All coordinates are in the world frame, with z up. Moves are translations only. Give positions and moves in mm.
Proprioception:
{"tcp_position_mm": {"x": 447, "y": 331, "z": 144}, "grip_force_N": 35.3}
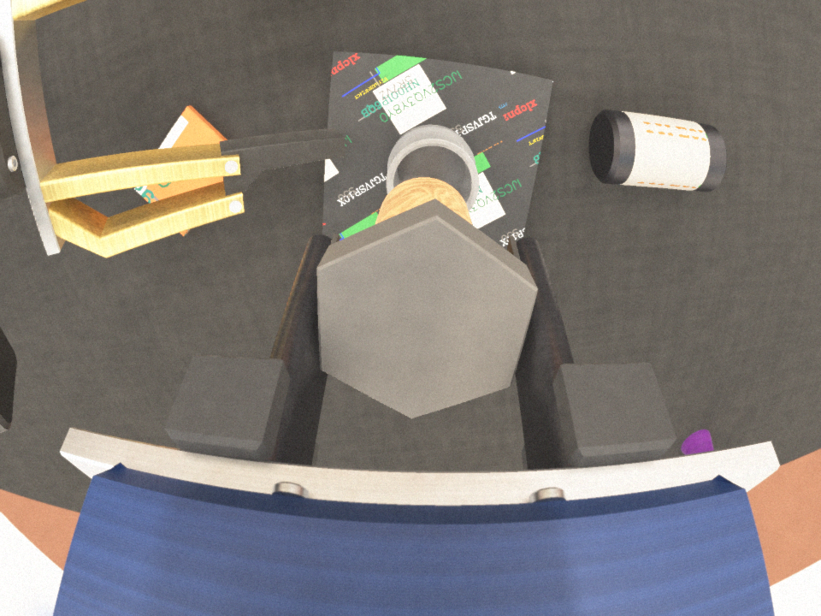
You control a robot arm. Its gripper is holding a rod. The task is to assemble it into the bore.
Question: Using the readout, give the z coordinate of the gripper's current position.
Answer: 144 mm

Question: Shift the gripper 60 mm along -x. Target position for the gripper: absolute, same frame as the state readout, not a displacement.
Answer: {"x": 387, "y": 331, "z": 144}
